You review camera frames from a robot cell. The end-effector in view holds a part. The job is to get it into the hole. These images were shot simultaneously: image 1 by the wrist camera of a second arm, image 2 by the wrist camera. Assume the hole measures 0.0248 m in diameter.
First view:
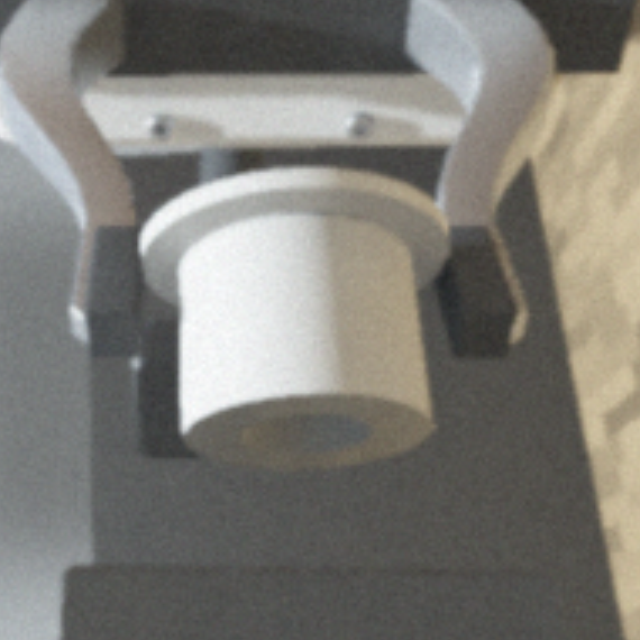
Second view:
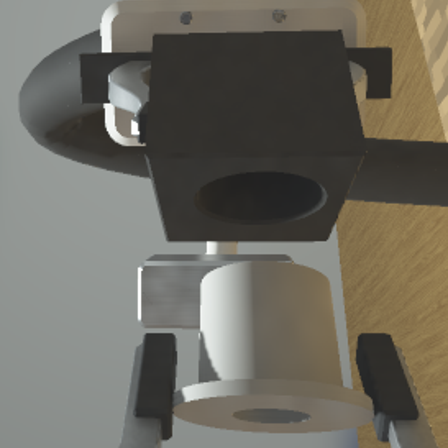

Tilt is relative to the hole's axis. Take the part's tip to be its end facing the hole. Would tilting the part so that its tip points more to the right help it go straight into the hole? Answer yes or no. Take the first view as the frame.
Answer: no

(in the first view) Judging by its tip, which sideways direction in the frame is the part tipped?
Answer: Right

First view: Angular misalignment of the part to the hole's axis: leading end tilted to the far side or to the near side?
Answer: Near side

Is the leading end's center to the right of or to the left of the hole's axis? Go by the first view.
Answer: Right

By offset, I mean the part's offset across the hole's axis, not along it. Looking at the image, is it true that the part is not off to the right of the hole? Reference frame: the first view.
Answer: No

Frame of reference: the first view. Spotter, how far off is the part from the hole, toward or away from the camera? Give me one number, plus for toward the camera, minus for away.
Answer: +6 mm

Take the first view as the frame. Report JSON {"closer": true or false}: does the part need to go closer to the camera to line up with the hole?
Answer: {"closer": false}
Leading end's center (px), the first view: [306, 434]
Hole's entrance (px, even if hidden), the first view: [303, 595]
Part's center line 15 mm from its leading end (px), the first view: [295, 296]
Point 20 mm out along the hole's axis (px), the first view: [296, 395]
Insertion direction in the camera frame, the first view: [-0.02, 0.91, -0.41]
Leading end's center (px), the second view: [264, 286]
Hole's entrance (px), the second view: [259, 200]
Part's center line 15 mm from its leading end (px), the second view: [269, 376]
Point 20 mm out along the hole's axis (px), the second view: [267, 309]
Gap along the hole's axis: 1.4 cm
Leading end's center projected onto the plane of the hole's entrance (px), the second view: [259, 212]
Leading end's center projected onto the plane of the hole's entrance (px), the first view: [312, 589]
